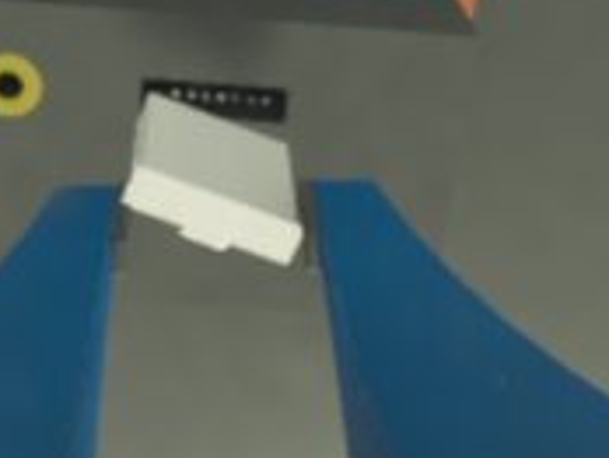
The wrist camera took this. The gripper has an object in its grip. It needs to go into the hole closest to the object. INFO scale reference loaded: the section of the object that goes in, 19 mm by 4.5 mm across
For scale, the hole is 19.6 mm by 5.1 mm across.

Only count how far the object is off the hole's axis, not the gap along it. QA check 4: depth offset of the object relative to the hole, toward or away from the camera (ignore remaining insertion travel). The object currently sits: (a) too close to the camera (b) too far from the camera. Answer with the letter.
b

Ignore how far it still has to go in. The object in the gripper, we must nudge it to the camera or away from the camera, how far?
To the camera, 2.2 mm.

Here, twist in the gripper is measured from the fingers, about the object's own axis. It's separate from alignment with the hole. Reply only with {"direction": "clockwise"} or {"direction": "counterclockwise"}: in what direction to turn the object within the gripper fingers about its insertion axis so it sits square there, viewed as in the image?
{"direction": "counterclockwise"}

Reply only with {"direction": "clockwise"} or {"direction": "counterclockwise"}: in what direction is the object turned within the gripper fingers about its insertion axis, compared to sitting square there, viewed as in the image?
{"direction": "clockwise"}

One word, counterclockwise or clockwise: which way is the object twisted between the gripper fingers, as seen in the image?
clockwise

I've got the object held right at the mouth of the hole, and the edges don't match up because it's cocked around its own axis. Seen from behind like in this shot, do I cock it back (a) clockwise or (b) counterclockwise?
b

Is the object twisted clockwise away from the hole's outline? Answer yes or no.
Yes

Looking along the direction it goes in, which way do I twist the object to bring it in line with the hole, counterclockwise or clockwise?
Twist it 17.8° counterclockwise.
